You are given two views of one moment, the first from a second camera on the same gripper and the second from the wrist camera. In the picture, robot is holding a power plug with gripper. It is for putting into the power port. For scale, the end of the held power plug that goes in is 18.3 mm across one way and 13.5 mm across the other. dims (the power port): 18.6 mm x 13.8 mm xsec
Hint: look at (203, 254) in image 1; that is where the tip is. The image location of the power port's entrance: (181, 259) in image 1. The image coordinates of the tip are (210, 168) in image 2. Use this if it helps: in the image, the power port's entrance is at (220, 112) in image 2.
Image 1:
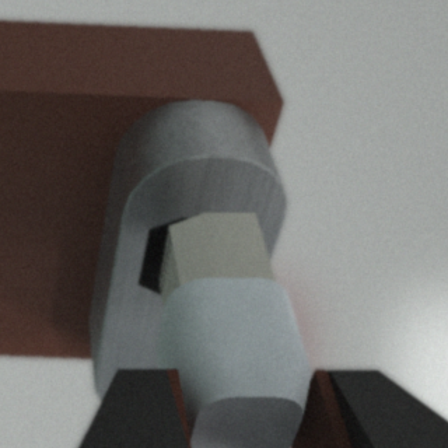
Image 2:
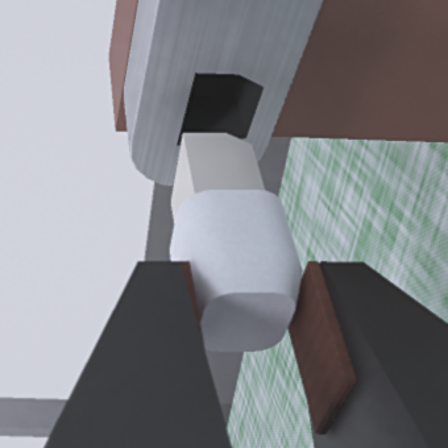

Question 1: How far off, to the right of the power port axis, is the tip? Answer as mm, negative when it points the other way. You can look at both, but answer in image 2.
-4.0
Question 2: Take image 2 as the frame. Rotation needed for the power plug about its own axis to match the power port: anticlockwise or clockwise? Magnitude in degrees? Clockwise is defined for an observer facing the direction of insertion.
3 deg clockwise
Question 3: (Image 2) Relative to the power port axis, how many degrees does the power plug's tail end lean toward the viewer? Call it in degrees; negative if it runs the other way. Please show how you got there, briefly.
Tip at (210, 168)
30 mm back along its center line: (236, 287)
If it were straight, that would be at (235, 292)
The difference has a component of 4.6 px toward the viewer
At about 3.34 px/mm, that's 4.6 / 3.34 = 1.4 mm
Its tail end leans asin(1.4 / 30) = 3° that way, so its tip points away from the viewer
So: +3
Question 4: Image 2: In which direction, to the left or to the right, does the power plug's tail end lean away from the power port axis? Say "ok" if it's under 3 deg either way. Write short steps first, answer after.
Tip at (210, 168)
30 mm back along its center line: (236, 287)
If it were straight, that would be at (235, 292)
The difference has a component of 2.2 px to the right
At about 6.05 px/mm, that's 2.2 / 6.05 = 0.4 mm
Its tail end leans asin(0.4 / 30) = 1° that way, so its tip points to the left
So: ok
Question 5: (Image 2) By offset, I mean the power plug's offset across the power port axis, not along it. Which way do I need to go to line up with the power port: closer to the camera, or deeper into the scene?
Closer to the camera.
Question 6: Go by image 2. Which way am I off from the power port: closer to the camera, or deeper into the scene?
Deeper into the scene.
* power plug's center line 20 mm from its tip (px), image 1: (223, 341)
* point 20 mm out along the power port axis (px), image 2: (237, 185)
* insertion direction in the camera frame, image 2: [0.01, -0.77, 0.64]
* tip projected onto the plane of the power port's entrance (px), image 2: (205, 140)
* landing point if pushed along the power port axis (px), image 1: (196, 225)
